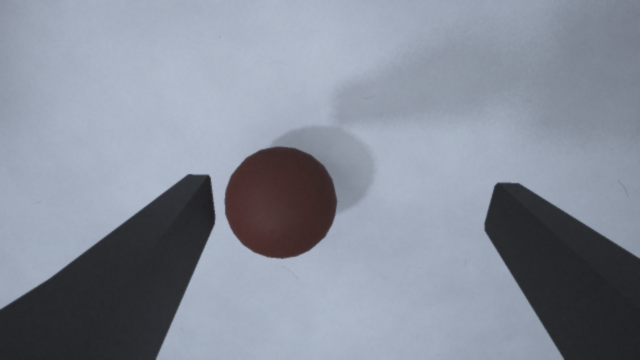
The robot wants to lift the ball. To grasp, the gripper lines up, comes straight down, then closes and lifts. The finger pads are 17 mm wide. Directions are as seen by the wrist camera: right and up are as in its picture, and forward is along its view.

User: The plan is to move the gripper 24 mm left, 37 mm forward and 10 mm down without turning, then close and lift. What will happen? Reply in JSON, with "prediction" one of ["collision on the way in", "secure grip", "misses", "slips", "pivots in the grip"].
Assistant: {"prediction": "slips"}
